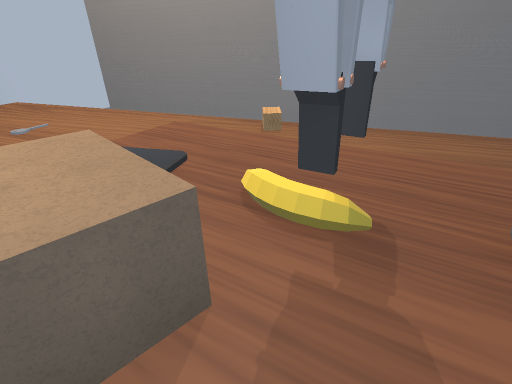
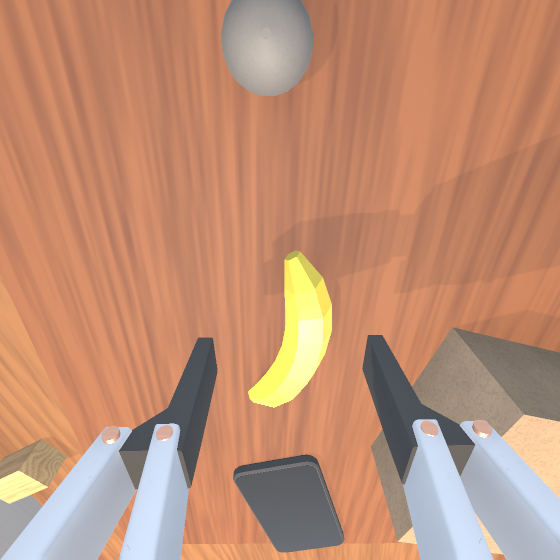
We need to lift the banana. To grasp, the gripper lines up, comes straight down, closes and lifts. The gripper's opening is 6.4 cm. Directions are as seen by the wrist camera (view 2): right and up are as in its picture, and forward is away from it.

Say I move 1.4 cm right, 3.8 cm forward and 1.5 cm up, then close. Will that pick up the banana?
Yes.
